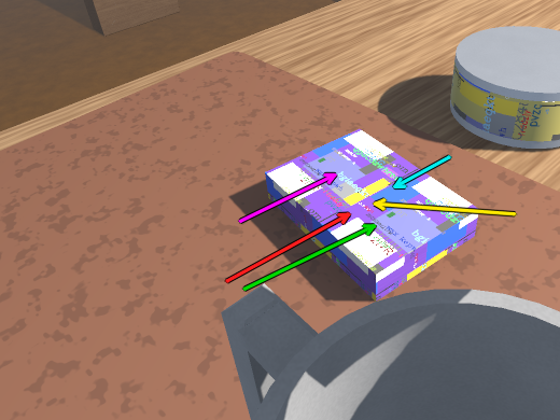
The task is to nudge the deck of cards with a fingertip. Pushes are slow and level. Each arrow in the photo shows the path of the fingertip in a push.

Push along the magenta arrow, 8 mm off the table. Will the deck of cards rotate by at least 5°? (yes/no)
yes
